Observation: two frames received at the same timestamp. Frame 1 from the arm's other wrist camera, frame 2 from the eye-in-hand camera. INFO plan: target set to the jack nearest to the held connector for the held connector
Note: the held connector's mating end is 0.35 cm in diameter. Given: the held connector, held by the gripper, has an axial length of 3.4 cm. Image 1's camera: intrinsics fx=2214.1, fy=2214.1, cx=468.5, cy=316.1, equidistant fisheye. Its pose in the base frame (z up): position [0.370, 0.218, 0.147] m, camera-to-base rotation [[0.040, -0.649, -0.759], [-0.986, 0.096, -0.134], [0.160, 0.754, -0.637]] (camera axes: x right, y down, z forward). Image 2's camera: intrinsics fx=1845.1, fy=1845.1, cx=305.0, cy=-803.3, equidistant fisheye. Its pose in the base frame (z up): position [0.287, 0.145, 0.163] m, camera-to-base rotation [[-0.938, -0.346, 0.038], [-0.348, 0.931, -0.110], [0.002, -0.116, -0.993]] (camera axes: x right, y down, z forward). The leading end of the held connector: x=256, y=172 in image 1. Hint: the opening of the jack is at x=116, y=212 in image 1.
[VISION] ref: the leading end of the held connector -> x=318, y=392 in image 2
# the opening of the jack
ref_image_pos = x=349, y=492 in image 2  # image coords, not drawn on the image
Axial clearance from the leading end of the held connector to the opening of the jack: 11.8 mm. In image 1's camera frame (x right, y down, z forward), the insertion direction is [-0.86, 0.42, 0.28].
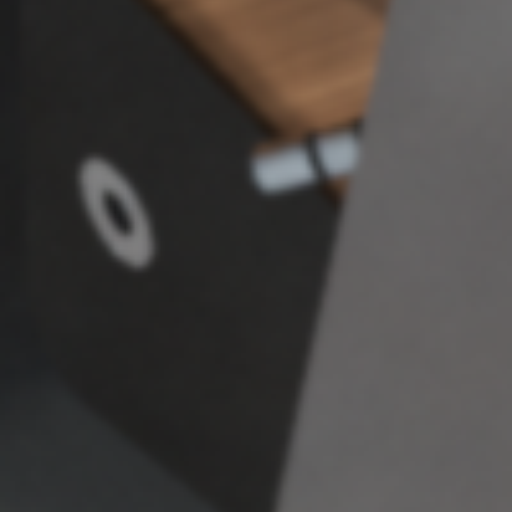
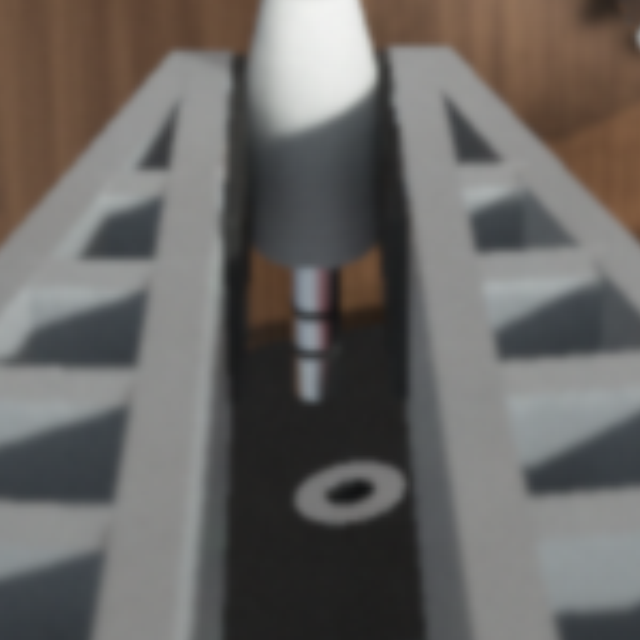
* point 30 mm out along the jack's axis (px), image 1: x=480, y=19
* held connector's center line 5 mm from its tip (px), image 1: x=324, y=153
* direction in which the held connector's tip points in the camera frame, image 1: [-0.94, 0.25, 0.22]
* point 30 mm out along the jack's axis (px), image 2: x=272, y=160
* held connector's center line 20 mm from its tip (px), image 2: x=313, y=165
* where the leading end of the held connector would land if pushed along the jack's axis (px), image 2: x=348, y=516
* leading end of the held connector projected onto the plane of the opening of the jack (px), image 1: x=117, y=246

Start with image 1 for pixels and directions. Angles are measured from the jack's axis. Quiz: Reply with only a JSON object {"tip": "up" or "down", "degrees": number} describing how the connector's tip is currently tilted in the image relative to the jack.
{"tip": "up", "degrees": 11.3}

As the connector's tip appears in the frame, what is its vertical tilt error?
Tip tilted up

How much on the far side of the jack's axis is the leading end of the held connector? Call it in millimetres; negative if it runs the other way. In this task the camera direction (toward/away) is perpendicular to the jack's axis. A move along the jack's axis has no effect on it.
-2.7

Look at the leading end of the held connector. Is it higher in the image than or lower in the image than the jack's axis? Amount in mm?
2.2 mm lower

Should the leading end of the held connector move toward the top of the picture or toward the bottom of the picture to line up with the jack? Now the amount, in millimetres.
2.2 mm up

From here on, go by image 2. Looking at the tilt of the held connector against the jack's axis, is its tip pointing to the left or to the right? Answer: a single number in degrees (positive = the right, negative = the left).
-9.0

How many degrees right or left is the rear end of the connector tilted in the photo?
9.0° right.

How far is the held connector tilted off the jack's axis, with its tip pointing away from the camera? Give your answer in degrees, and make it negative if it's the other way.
+7.1

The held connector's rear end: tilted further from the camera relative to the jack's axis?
no
